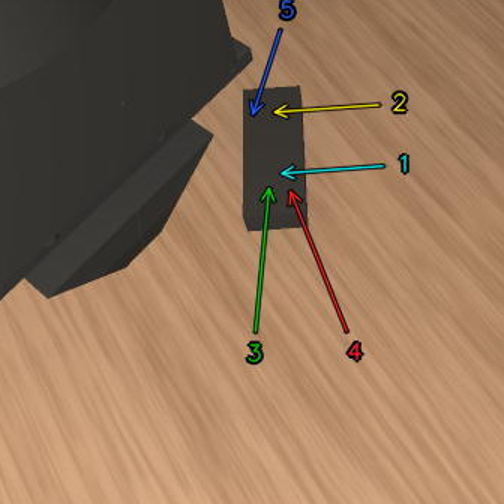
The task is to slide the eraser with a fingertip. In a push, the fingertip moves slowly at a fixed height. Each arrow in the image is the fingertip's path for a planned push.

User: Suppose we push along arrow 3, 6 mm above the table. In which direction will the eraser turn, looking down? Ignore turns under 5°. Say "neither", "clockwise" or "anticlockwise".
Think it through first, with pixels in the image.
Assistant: The push goes from (255, 332) to (269, 188).
In the image, it goes mostly up.
The center of mass is at (274, 155).
The push's line passes through the center of mass.
Pushing up, through the center of mass, slides it with almost no turn.
Answer: neither
